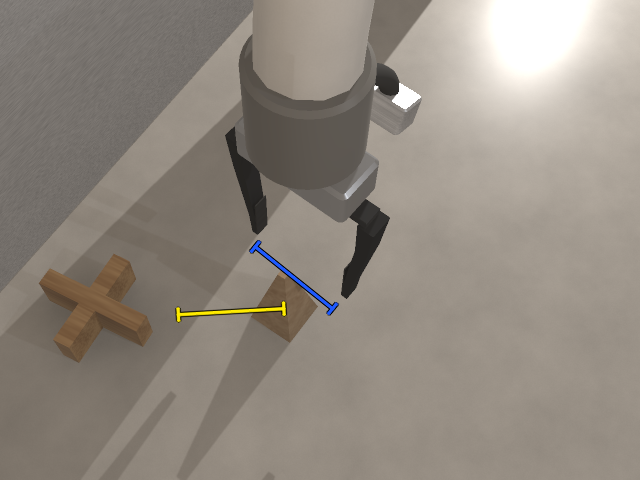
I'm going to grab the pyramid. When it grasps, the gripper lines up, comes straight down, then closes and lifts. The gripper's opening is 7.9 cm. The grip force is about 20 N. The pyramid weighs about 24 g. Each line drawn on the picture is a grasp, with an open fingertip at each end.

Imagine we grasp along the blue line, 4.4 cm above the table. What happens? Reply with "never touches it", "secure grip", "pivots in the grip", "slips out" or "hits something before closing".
secure grip
